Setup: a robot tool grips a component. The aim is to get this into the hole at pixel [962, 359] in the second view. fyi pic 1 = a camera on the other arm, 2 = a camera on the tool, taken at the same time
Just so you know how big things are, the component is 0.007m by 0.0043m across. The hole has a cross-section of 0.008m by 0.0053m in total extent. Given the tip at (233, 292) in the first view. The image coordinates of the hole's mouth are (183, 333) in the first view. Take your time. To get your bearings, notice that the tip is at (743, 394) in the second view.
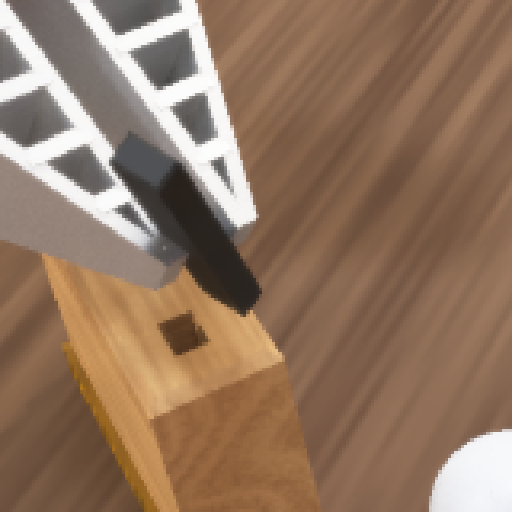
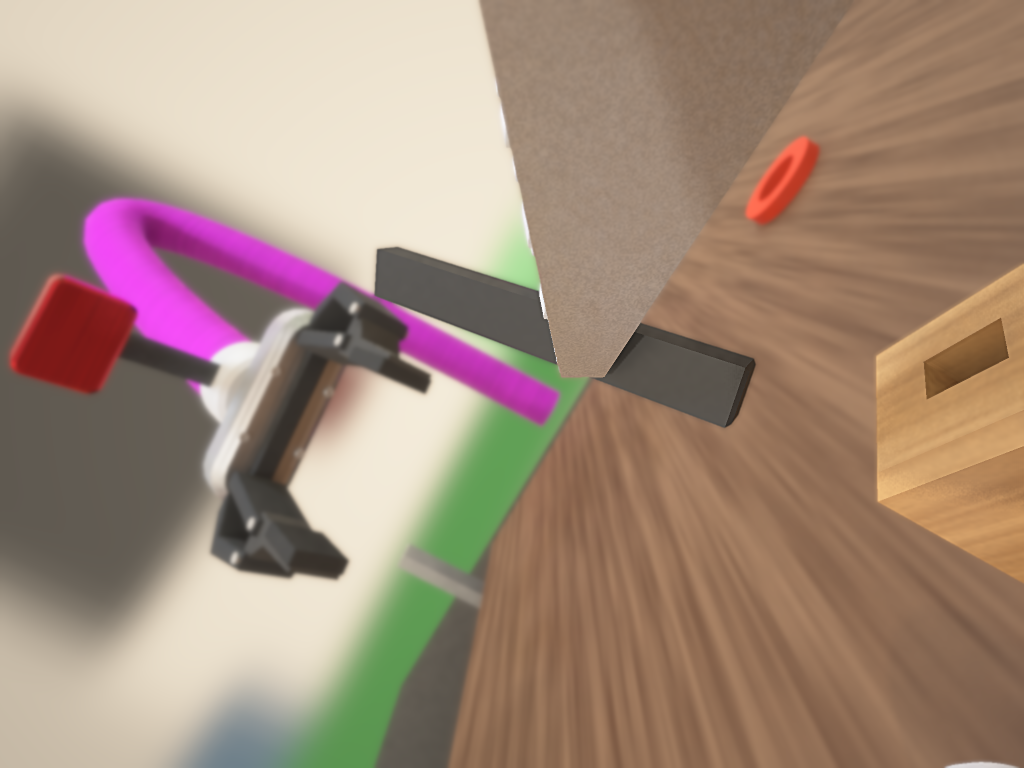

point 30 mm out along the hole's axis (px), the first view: (137, 173)
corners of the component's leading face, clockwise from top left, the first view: (223, 271), (259, 293), (244, 314), (208, 291)
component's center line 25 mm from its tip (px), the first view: (195, 237)
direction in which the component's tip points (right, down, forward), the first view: [0.01, 0.36, 0.93]
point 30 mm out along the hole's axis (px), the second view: (698, 203)
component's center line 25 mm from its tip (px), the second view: (543, 325)
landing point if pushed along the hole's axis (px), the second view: (857, 458)
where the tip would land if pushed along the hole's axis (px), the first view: (253, 367)

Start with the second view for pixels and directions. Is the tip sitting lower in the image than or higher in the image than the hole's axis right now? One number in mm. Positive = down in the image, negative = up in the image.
13.5

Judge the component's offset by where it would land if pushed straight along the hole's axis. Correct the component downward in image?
No

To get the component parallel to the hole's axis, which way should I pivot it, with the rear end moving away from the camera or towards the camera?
towards

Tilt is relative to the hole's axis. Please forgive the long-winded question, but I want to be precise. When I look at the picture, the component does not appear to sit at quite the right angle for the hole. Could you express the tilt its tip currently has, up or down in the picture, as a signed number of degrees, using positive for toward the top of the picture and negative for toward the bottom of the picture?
+14°

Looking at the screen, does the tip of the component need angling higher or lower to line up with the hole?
Lower

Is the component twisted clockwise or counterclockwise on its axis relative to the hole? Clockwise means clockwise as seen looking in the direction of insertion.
counterclockwise

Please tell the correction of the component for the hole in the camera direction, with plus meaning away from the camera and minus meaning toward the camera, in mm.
-3.0 mm

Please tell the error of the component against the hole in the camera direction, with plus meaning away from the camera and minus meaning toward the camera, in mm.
+3.0 mm

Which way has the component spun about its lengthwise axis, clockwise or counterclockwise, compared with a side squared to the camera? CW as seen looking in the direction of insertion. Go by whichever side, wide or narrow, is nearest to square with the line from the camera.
clockwise

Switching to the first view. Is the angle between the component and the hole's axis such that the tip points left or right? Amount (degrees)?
7° right

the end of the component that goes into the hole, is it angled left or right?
right
